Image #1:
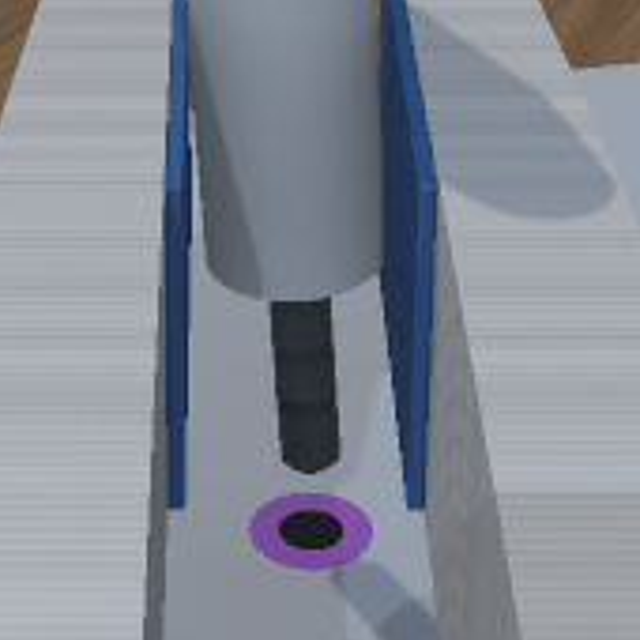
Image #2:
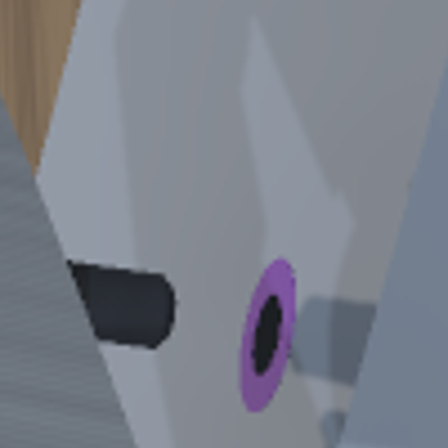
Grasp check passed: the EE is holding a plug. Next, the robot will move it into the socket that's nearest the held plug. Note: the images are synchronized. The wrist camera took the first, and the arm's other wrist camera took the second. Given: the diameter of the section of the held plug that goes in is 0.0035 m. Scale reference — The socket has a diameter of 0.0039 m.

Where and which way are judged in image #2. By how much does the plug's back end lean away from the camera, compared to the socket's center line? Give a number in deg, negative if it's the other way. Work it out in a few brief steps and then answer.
If it were straight, the plug would be seen about 75° from end-on
It's seen about 76° from end-on
Its back end leans 76 - 75 = 1° further from the camera, so its tip points nearer to the camera
Answer: 1
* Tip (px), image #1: [311, 461]
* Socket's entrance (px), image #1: [310, 530]
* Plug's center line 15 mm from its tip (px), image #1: [295, 236]
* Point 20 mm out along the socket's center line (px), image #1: [315, 230]
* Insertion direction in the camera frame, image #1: [0.00, 0.94, 0.34]
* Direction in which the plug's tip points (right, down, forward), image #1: [0.07, 0.93, 0.36]
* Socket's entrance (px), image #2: [267, 335]
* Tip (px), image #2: [168, 313]
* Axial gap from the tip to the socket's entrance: 4.7 mm
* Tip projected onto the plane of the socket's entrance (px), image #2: [266, 334]
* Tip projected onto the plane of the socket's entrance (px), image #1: [310, 529]
